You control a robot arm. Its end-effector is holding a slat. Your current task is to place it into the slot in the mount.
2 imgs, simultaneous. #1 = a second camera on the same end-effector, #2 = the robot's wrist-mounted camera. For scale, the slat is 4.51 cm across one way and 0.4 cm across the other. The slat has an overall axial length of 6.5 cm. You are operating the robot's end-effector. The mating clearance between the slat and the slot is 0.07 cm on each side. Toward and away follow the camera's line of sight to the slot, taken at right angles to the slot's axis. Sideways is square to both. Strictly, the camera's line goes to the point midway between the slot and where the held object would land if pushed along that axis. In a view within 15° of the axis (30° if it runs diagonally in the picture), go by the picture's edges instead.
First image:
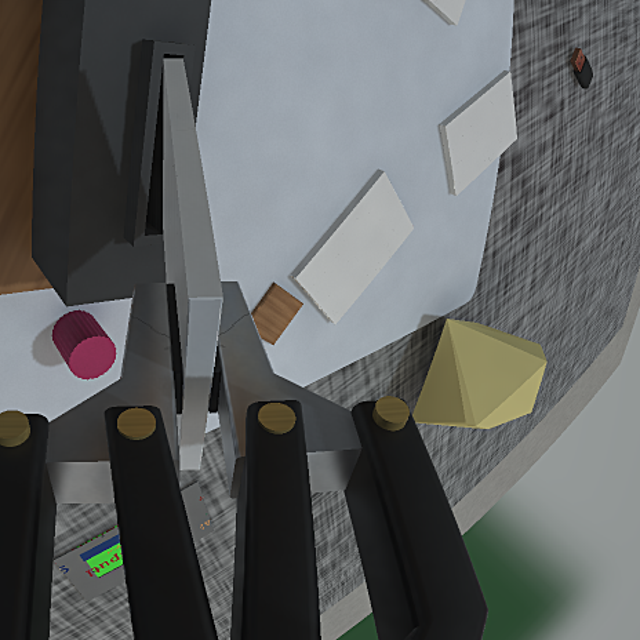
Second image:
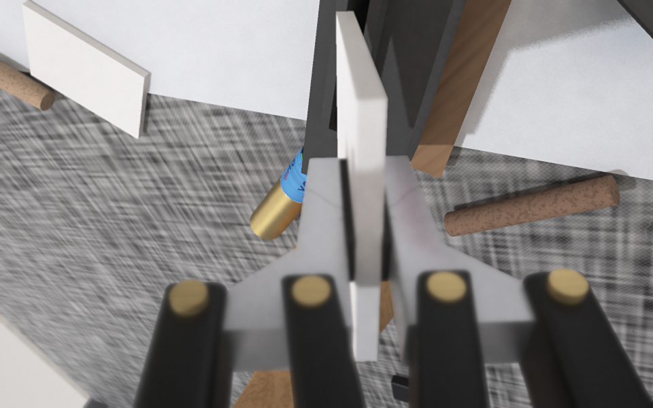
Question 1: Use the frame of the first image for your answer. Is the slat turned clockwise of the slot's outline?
No.
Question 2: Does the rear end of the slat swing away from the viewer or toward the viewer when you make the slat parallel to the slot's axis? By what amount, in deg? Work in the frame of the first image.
Away, 12°
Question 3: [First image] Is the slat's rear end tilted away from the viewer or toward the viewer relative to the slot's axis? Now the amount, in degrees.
Toward, 12°
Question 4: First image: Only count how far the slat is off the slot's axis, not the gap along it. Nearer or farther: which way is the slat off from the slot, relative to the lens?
Nearer
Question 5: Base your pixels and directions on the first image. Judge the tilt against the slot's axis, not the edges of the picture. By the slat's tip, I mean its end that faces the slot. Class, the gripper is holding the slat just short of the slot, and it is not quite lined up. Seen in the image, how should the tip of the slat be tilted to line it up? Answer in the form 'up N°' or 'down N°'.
down 28°
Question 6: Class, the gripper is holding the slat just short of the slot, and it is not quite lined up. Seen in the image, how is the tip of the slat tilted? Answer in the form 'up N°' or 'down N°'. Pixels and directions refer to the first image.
up 28°
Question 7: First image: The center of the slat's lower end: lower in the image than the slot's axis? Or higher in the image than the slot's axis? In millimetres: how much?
Higher, 0.4 mm
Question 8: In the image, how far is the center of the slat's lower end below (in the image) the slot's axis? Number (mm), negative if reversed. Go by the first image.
-0.4
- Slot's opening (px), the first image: [163, 147]
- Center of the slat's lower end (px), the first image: [172, 150]
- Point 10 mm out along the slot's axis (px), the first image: [183, 157]
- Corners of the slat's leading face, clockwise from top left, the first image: [163, 58], [183, 58], [178, 225], [162, 226]
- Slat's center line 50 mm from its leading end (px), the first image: [188, 322]
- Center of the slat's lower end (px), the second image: [345, 104]
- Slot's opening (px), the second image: [347, 66]
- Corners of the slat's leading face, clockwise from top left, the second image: [336, 11], [353, 11], [352, 184], [338, 184]
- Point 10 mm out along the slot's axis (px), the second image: [333, 86]
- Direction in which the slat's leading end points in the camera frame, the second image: [-0.02, -0.48, 0.88]
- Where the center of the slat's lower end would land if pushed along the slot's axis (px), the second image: [362, 79]
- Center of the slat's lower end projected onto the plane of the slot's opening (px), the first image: [147, 138]
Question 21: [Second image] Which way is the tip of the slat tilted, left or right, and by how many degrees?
Left, 12 degrees
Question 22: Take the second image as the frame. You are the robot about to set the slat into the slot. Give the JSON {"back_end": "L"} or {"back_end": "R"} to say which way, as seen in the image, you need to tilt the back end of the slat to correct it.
{"back_end": "L"}
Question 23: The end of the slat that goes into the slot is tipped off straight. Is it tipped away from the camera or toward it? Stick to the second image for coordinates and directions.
away
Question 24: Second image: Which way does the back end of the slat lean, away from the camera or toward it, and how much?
Toward the camera, 28 degrees.
